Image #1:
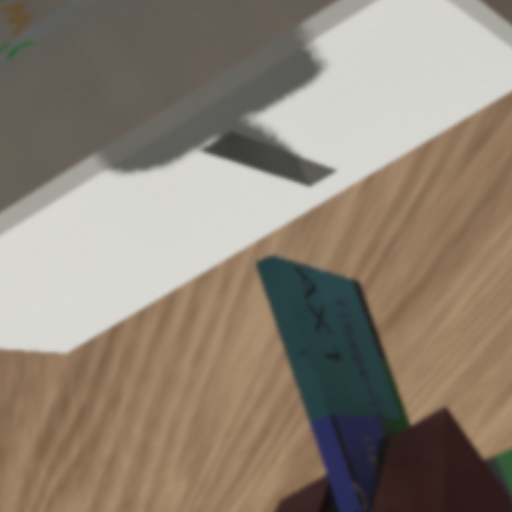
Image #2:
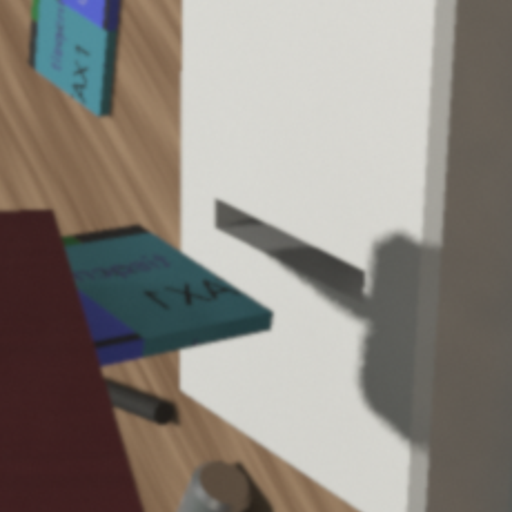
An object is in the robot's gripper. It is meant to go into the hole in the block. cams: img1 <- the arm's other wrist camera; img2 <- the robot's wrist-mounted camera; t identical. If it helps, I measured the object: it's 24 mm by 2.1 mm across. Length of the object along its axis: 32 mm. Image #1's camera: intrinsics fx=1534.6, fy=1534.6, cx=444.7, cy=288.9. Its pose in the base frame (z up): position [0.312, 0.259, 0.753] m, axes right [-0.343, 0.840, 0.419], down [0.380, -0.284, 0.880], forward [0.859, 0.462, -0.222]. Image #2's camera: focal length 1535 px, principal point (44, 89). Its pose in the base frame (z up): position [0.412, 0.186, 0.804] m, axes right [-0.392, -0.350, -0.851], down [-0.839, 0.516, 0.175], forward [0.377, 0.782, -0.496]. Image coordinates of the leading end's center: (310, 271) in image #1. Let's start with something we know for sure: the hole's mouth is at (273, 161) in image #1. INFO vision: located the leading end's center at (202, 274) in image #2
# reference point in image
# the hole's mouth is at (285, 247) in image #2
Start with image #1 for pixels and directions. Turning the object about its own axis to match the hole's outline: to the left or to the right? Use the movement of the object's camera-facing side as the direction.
Left
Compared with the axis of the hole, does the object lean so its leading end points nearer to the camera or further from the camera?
Nearer
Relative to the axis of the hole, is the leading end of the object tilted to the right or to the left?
Right
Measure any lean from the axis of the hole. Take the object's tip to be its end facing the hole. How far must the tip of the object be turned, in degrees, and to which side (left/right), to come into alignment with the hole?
5 degrees, left
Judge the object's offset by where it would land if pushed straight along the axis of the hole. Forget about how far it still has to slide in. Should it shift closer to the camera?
No
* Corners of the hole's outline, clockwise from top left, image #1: (198, 151), (231, 131), (338, 170), (310, 187)
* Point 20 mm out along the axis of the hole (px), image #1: (350, 329)
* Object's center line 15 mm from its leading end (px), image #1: (358, 408)
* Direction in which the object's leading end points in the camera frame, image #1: [-0.34, -0.92, 0.20]
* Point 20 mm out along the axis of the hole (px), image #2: (140, 290)
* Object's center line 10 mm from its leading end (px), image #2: (126, 288)
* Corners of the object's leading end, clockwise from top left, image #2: (140, 223), (275, 311), (272, 330), (138, 240)
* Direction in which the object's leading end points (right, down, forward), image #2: [0.85, -0.08, 0.52]
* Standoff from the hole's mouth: 13.0 mm
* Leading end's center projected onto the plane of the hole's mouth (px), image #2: (295, 246)
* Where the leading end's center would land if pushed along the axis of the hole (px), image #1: (260, 162)
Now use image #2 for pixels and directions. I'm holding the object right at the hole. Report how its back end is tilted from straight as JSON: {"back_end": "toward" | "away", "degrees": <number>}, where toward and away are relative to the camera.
{"back_end": "toward", "degrees": 3}
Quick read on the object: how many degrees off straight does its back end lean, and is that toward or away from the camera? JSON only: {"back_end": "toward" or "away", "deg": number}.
{"back_end": "toward", "deg": 3}
